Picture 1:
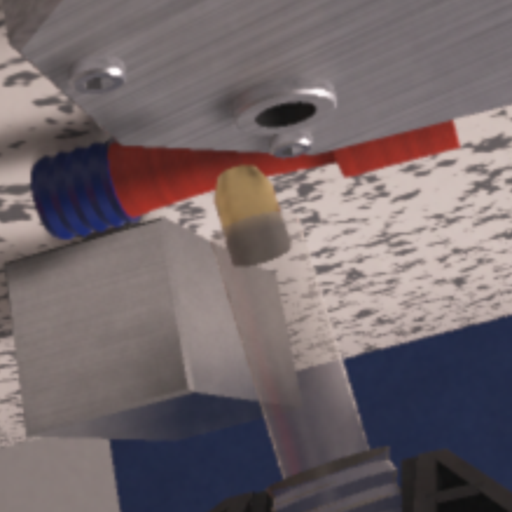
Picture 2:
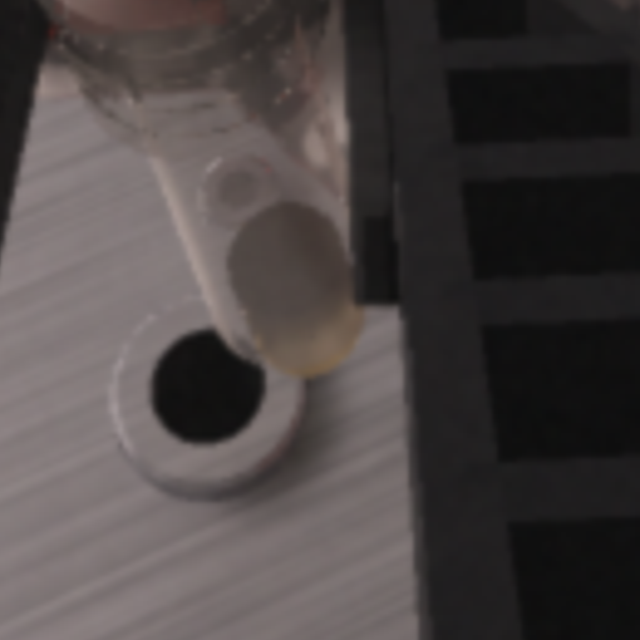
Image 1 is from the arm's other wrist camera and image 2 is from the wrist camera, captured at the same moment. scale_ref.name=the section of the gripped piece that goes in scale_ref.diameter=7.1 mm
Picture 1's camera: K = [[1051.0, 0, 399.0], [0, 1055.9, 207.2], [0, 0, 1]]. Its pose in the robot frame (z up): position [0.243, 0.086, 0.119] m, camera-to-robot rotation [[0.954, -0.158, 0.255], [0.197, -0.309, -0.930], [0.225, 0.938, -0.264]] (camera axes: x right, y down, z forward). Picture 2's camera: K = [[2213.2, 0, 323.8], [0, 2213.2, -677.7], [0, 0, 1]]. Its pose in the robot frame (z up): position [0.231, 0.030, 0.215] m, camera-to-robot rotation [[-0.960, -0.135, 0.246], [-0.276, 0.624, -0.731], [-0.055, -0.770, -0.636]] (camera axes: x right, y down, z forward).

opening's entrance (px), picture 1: (286, 114)

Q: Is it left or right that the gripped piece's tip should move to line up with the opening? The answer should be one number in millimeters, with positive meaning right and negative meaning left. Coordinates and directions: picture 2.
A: -7

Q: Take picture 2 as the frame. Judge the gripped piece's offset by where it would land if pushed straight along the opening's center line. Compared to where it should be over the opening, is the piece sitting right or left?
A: right
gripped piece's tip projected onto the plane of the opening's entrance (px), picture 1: (228, 130)

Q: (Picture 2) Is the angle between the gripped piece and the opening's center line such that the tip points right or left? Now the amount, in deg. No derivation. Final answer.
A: right, 6°

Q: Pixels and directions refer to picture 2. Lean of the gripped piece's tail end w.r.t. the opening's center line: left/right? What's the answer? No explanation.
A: left
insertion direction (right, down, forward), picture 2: [0.05, 0.77, 0.64]
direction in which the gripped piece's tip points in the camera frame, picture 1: [-0.32, -0.90, 0.29]
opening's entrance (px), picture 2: (207, 385)
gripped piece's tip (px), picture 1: (237, 174)
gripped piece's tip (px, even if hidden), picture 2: (313, 335)
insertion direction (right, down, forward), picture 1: [-0.23, -0.94, 0.26]
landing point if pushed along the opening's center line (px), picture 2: (318, 377)
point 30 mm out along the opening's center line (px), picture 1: (339, 363)
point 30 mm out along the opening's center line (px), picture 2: (159, 134)
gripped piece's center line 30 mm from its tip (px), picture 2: (223, 87)
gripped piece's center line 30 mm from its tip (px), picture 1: (313, 420)
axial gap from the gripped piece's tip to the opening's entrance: 6 mm
